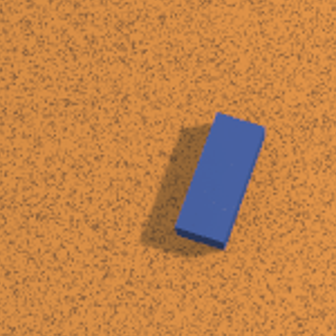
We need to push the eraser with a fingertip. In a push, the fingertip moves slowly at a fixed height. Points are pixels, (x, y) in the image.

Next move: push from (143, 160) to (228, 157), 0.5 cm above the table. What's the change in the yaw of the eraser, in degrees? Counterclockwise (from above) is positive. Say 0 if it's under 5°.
-33
